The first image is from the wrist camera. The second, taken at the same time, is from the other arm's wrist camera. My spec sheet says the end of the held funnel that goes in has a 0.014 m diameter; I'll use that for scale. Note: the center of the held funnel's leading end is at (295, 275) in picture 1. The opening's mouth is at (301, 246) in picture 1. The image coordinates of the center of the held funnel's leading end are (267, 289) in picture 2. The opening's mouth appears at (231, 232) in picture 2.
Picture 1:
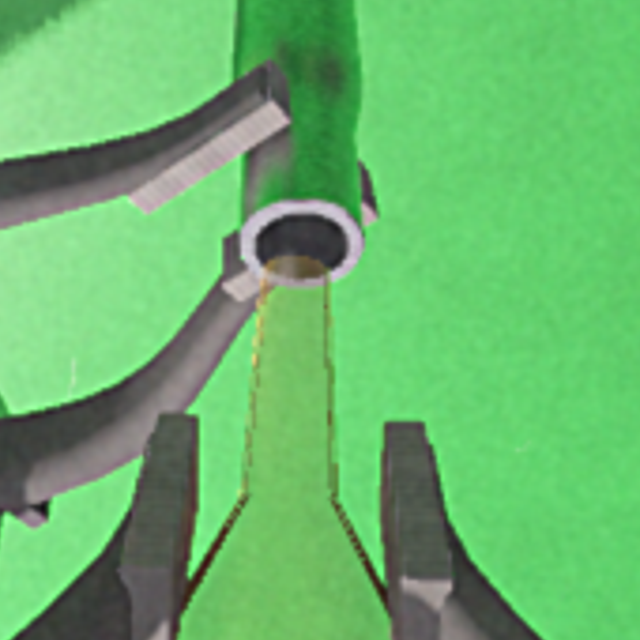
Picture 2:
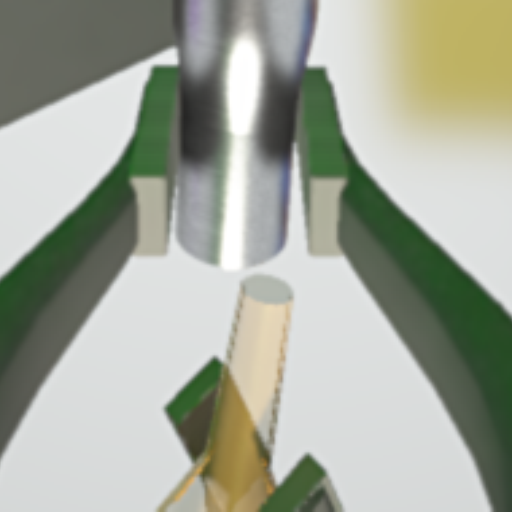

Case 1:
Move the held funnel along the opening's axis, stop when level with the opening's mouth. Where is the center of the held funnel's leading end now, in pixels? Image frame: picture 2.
(272, 221)

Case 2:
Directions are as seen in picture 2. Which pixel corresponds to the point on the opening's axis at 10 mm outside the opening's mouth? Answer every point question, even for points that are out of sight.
(228, 278)

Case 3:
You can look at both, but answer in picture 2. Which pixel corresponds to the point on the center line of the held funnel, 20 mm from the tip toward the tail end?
(251, 382)

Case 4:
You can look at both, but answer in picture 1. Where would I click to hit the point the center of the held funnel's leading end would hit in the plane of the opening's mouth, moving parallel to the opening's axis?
(294, 208)

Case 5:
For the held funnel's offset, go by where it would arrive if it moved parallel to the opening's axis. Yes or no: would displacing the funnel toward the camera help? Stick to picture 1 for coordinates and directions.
No

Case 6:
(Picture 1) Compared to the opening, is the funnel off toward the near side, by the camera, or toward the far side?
Toward the near side, 9.4 mm.

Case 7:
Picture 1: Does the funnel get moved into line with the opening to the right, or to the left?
right

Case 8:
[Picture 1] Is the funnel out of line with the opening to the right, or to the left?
left

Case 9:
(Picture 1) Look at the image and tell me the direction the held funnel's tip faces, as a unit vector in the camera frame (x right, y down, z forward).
[0.02, -0.75, 0.66]

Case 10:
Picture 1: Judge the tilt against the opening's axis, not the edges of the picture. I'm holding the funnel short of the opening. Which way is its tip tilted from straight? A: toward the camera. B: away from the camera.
A

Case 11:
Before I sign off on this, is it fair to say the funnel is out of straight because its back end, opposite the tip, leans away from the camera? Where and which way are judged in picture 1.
Yes

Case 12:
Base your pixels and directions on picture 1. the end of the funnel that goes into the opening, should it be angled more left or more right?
left

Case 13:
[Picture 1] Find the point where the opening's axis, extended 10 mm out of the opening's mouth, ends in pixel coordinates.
(302, 289)

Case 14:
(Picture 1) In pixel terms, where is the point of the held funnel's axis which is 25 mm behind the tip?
(291, 419)
